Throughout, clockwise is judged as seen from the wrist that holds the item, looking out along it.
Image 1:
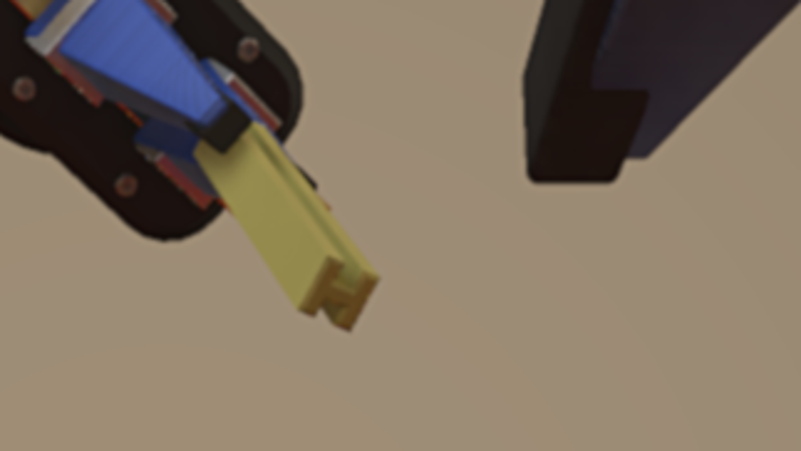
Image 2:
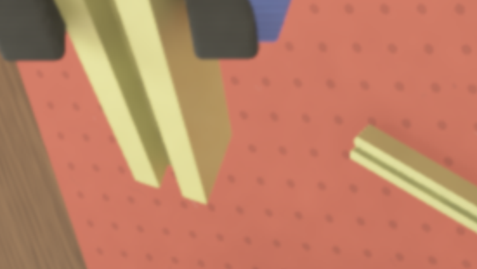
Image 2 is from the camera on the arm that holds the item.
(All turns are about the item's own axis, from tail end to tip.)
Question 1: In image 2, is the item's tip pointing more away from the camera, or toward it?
away
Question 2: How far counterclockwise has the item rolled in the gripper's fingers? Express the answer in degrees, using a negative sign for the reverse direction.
-19
